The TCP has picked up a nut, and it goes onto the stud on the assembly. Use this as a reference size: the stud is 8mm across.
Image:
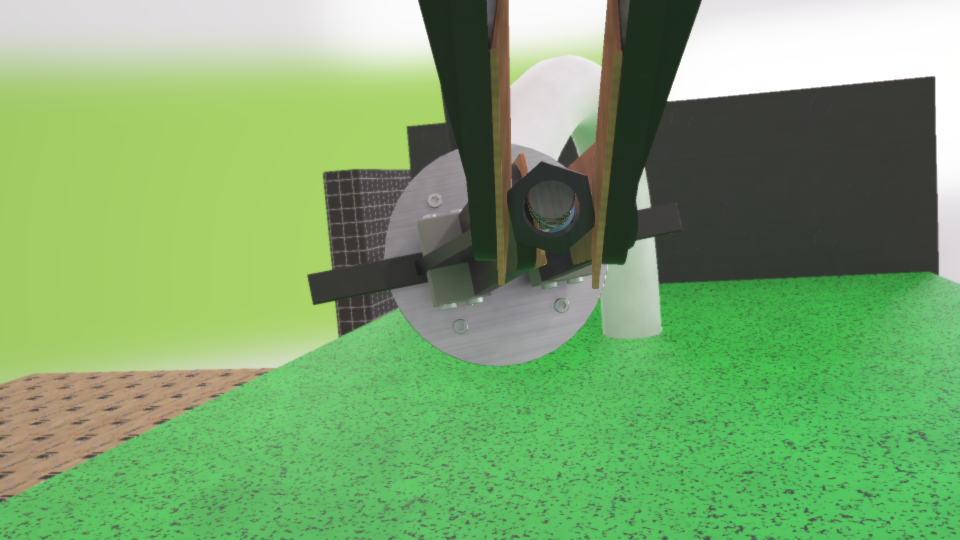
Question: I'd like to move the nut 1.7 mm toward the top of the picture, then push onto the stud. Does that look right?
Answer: Not yet. Swing the nut's tail end 11 degrees toward the top of the picture, pivoting on its leading end. Then make that move, and slide it straight on.
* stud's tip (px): (551, 196)
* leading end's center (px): (551, 205)
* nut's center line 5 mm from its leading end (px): (551, 208)
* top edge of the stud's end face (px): (551, 172)
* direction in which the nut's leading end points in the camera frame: [0.07, -0.16, 0.98]
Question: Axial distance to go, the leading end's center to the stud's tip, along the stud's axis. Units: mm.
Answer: Unclear from nearly end-on: probably 0 to 10 mm. A side view would settle it.
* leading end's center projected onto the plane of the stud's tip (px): (551, 206)
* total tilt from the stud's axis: 11 degrees
